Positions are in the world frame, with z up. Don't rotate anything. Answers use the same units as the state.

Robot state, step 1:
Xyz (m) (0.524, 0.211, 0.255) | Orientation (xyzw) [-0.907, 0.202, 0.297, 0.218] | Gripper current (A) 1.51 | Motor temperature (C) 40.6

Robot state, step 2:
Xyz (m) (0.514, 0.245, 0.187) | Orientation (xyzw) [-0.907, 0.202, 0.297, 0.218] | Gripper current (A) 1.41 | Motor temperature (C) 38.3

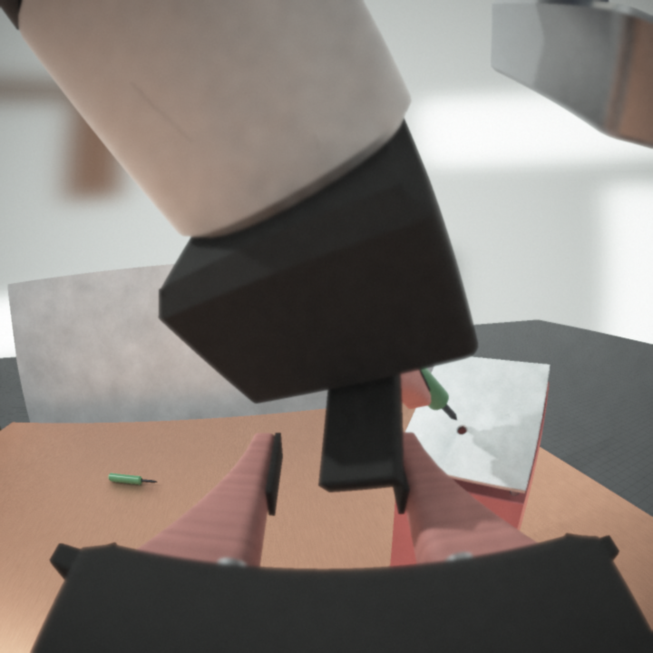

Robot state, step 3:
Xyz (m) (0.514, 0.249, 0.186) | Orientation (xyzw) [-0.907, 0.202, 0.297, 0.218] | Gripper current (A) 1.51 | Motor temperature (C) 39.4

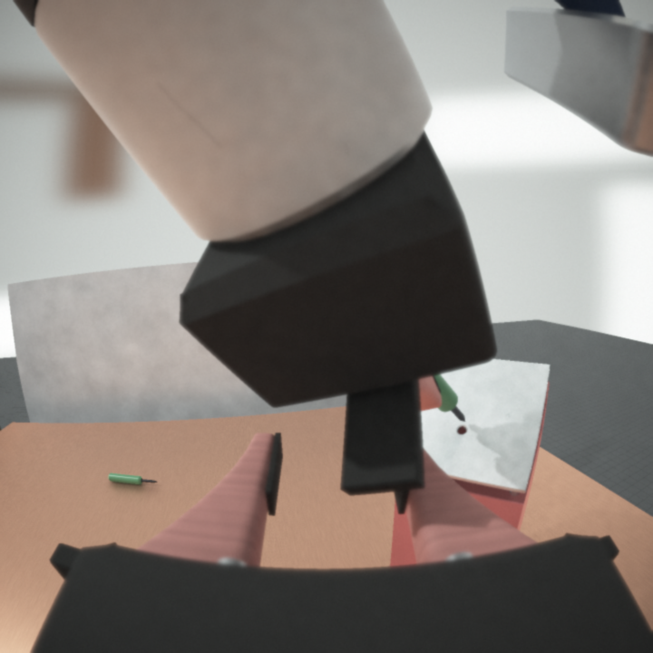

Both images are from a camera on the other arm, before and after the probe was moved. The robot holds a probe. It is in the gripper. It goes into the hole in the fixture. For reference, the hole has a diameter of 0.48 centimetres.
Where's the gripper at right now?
(0.514, 0.249, 0.186)
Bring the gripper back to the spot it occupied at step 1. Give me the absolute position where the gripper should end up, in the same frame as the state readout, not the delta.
(0.524, 0.211, 0.255)
